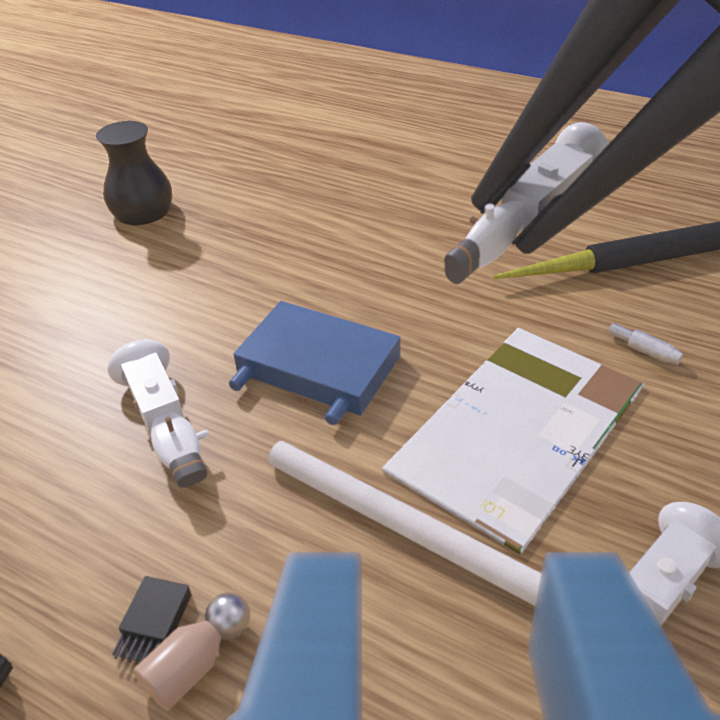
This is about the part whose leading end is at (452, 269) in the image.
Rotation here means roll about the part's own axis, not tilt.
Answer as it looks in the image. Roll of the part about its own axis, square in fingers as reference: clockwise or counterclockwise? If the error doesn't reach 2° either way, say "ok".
counterclockwise

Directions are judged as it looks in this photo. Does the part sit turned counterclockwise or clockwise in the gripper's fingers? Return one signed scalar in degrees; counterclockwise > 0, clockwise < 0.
28

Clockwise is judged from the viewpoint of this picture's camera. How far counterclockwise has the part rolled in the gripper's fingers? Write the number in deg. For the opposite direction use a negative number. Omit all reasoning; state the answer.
28

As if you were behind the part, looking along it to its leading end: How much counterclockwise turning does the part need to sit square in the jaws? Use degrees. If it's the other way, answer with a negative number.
28
